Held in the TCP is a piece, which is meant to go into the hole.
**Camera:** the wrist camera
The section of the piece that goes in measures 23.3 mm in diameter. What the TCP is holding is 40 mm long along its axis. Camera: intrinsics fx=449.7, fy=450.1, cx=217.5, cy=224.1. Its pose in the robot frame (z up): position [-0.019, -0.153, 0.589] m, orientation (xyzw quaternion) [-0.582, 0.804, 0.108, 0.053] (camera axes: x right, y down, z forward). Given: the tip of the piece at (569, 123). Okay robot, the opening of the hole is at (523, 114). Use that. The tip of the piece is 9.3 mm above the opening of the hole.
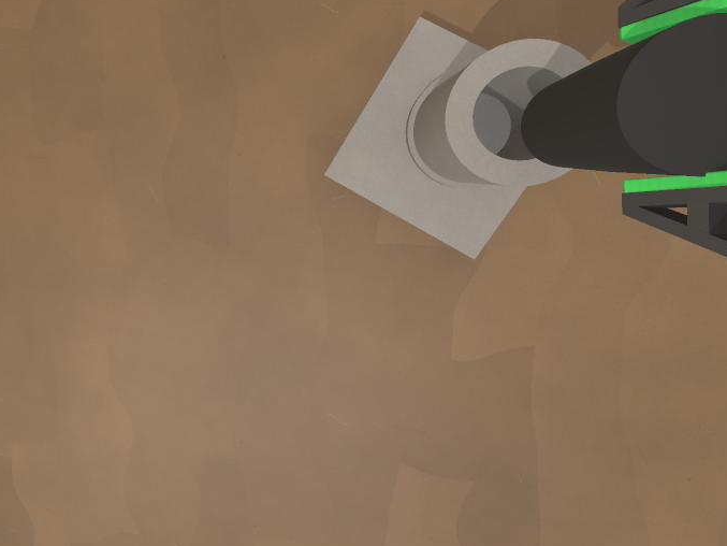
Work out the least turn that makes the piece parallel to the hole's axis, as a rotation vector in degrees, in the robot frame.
[0, 0, 0]
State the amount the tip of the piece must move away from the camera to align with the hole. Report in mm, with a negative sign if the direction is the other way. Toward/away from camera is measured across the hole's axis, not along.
-5
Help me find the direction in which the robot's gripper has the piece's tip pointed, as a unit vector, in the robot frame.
[0.00, 0.00, -1.00]
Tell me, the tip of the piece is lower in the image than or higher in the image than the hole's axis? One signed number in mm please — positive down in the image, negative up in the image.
5
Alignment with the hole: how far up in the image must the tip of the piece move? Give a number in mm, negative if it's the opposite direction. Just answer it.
5
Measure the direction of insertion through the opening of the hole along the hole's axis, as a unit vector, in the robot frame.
[0.00, 0.00, -1.00]
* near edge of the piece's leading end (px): (521, 134)
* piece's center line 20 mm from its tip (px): (624, 112)
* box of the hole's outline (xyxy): [472, 66, 576, 160]
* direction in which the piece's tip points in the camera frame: [0.21, -0.11, 0.97]
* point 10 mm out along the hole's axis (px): (541, 108)
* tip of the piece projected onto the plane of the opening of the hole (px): (549, 127)
